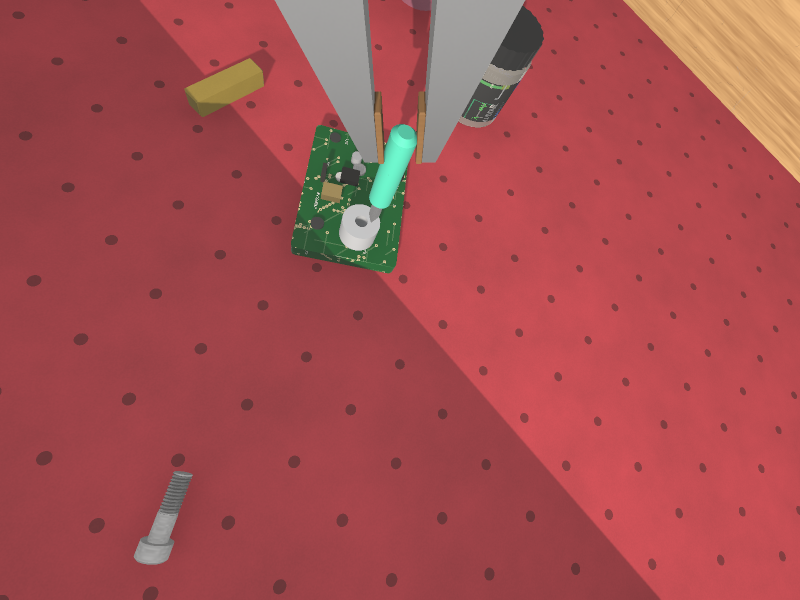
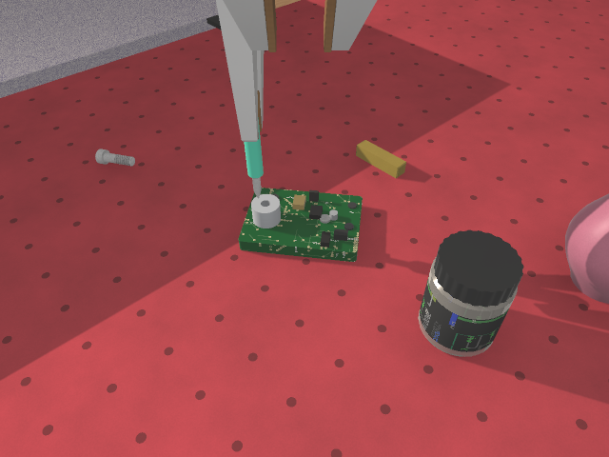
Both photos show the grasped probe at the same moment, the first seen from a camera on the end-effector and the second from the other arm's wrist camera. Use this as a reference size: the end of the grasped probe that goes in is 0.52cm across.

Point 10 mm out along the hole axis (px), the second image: (264, 192)
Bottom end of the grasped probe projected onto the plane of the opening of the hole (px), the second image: (259, 206)
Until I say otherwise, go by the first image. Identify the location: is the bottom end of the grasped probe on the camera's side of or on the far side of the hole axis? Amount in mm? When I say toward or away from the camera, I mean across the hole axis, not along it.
Camera's side, 3 mm
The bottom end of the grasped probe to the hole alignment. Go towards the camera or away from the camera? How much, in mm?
Away, 3 mm
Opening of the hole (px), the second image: (265, 203)
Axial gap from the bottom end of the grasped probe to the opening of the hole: 8 mm
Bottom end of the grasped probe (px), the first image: (371, 221)
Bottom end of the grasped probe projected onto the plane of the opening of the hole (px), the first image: (368, 229)
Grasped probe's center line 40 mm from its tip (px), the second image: (253, 150)
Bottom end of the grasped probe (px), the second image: (258, 198)
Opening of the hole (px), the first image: (361, 221)
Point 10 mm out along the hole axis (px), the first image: (364, 211)
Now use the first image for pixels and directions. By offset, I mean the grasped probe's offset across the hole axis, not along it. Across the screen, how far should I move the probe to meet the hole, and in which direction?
5 mm to the left
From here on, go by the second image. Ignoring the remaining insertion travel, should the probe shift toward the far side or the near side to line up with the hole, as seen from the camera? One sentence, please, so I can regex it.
It should shift toward the far side.
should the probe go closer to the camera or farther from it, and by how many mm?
farther from the camera, 3 mm
